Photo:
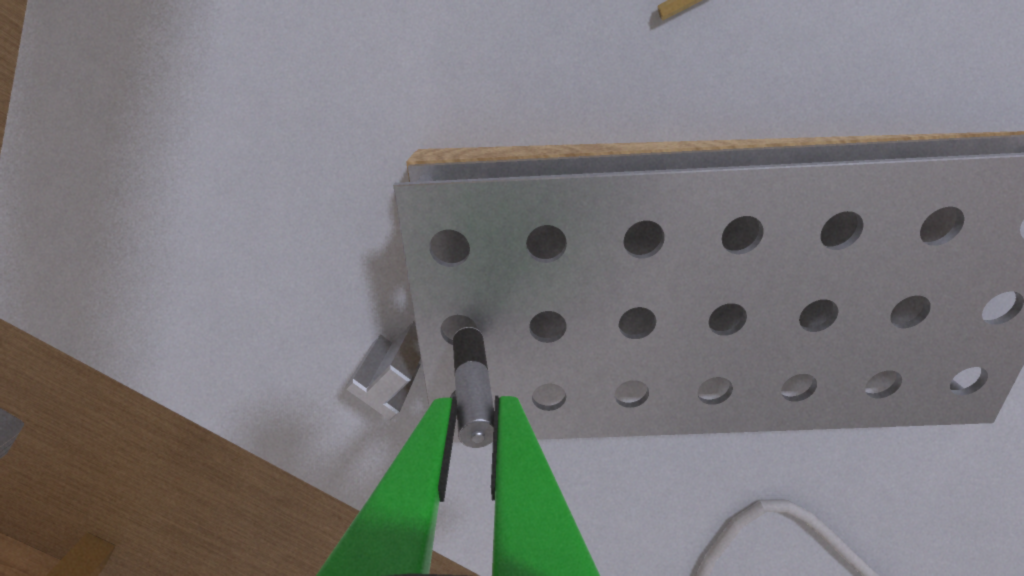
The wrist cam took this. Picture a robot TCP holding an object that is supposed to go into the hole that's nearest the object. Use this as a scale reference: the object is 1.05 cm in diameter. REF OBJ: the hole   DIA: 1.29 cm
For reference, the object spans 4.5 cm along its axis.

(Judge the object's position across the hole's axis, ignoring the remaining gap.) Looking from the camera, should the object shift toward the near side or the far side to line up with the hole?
Near side

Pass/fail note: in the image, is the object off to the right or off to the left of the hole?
Off to the right

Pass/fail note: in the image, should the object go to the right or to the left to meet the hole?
To the left

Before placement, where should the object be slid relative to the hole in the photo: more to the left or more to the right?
It should be slid more to the left.

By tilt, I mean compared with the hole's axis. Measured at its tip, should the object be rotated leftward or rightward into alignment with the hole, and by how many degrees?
Rightward, 8°
